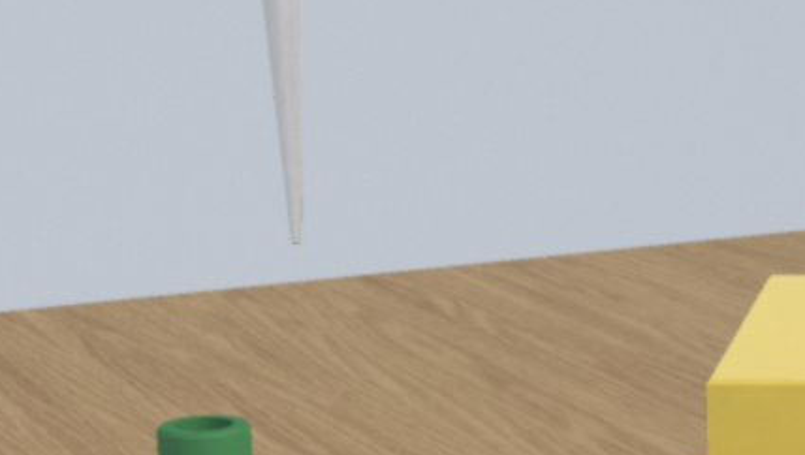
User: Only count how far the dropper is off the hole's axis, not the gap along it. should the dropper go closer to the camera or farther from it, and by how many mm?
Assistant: closer to the camera, 5 mm
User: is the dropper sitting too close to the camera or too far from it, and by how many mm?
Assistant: too far from the camera, 5 mm
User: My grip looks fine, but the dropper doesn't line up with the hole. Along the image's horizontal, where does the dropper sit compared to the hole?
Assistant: To the right of it.
